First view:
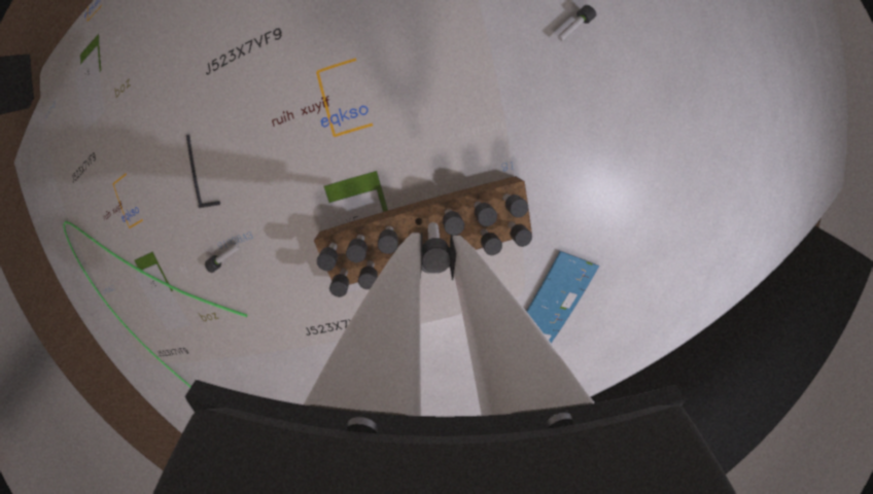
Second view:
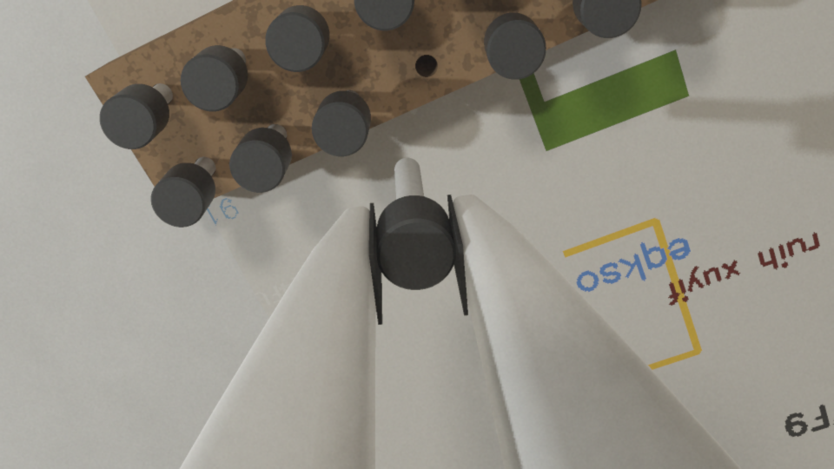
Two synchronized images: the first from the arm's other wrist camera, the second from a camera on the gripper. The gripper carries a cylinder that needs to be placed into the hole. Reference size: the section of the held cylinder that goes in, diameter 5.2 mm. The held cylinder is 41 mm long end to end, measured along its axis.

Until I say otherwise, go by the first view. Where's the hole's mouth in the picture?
(418, 221)
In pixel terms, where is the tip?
(433, 226)
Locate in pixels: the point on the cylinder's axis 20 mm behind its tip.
(434, 241)
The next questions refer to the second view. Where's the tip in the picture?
(407, 169)
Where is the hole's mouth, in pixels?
(426, 65)
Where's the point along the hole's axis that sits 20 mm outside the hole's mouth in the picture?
(426, 85)
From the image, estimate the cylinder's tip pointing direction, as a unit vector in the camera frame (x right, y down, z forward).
[-0.05, -0.41, 0.91]
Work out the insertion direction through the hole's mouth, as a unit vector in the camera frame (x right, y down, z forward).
[0.01, -0.41, 0.91]
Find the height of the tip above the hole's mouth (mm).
40.6
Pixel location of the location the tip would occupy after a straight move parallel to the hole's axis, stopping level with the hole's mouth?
(411, 114)
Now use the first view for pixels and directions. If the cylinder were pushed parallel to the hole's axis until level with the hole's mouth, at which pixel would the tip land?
(427, 205)
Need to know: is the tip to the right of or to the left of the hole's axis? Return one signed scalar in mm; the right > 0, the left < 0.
7.7
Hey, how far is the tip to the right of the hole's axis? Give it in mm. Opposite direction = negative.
7.7
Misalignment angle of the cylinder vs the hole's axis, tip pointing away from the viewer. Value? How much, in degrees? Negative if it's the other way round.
1.0
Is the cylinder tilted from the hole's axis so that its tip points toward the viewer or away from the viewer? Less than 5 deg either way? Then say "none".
none
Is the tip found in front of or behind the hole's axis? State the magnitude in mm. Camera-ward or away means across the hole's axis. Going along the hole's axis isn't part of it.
10.0 mm in front
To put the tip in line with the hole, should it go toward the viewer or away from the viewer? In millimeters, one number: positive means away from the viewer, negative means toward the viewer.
10.0
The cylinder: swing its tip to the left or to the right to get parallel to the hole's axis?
left
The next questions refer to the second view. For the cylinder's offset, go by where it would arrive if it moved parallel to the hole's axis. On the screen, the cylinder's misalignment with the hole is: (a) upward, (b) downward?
(b) downward
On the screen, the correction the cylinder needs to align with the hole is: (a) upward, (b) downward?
(a) upward
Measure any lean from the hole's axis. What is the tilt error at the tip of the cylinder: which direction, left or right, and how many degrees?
Left, 3.4°
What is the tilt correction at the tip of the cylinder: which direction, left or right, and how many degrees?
Right, 3.4°
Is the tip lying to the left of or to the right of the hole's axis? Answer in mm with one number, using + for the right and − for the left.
-3.7
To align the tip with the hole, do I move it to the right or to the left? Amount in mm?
3.7 mm right
